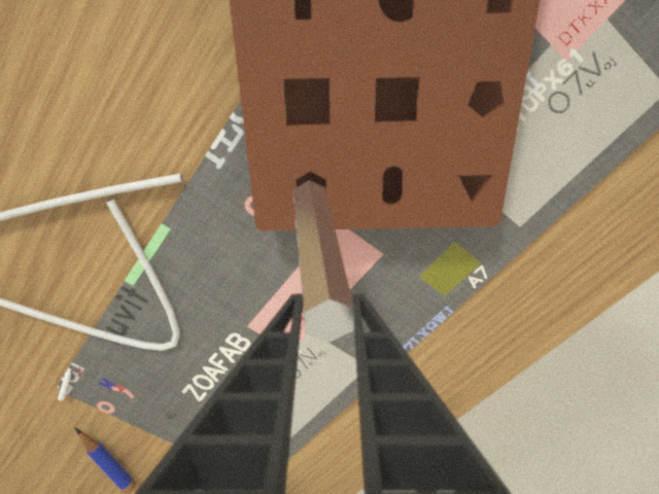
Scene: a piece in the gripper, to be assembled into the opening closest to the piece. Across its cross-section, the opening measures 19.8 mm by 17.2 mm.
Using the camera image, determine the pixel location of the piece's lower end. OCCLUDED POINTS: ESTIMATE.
[309, 197]
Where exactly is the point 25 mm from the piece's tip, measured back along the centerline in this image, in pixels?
[313, 220]
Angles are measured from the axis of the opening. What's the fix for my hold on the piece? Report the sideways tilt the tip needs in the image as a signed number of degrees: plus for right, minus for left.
7°
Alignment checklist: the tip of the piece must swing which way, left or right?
right
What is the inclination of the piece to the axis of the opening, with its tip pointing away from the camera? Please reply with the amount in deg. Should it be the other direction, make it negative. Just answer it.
-4
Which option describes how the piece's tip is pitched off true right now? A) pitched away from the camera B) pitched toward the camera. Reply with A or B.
B
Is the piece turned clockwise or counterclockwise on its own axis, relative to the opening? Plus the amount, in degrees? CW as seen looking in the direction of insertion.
1° clockwise
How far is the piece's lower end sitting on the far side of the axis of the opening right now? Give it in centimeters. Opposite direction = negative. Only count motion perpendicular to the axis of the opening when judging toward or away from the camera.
-0.27
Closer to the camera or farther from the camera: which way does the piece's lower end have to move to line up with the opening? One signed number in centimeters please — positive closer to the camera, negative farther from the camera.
-0.27
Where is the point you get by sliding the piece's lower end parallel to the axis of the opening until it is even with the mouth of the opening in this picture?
[311, 183]
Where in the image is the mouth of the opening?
[311, 188]
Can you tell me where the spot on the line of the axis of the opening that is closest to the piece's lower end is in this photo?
[309, 202]
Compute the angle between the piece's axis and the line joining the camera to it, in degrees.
26
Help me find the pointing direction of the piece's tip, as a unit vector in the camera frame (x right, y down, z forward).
[-0.11, -0.53, 0.84]
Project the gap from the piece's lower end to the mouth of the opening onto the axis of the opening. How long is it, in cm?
2.16 cm
